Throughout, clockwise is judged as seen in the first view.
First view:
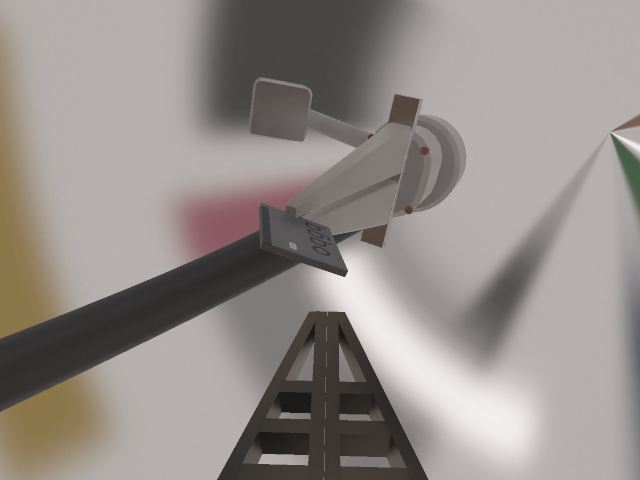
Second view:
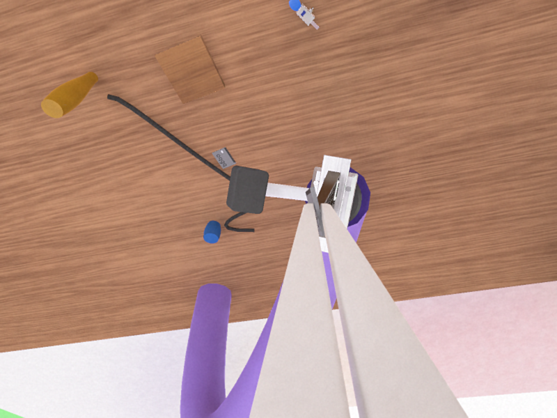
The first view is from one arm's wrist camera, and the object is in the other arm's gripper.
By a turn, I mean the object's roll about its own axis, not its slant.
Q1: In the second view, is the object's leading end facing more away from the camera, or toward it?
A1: away
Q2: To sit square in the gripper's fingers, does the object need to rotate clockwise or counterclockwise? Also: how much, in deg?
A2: counterclockwise, 13.7°
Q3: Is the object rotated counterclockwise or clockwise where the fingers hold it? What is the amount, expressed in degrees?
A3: clockwise, 13.7°
